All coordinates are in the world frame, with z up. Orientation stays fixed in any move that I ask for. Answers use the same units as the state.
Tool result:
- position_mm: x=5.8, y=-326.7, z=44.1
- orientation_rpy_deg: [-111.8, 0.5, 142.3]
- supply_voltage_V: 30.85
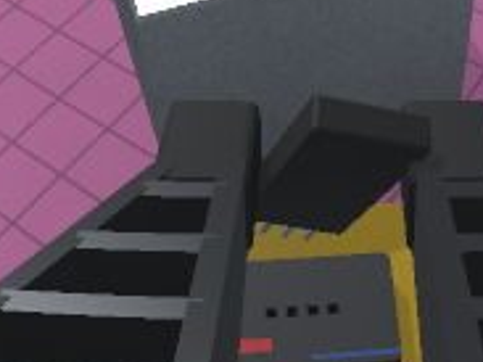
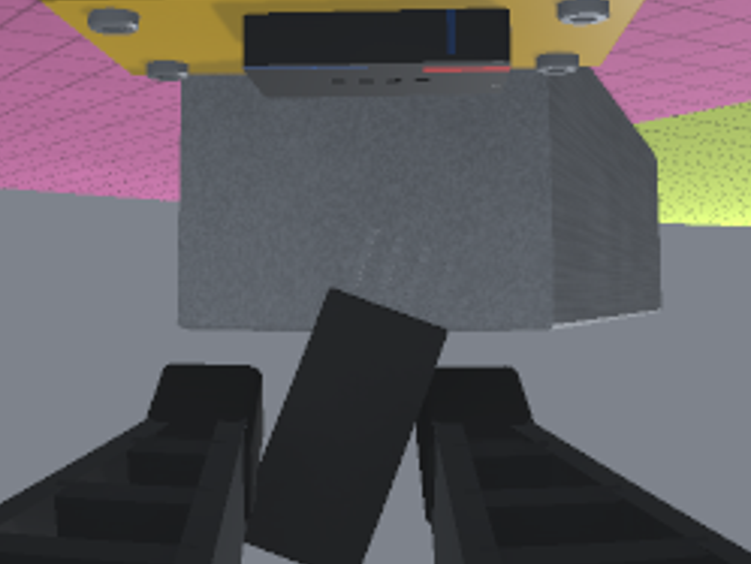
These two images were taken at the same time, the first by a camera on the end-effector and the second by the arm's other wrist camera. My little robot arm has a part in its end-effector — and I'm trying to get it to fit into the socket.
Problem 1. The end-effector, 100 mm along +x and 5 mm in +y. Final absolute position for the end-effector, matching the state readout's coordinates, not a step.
x=105.8, y=-321.7, z=44.1

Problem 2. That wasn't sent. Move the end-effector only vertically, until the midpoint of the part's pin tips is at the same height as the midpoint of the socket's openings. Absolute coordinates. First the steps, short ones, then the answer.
Now at x=5.8, y=-326.7, z=44.1
Move by x=0.0, y=0.0, z=-14.5
x: 5.8 + 0.0 = 5.8
y: -326.7 + 0.0 = -326.7
z: 44.1 - 14.5 = 29.6
Answer: x=5.8, y=-326.7, z=29.6
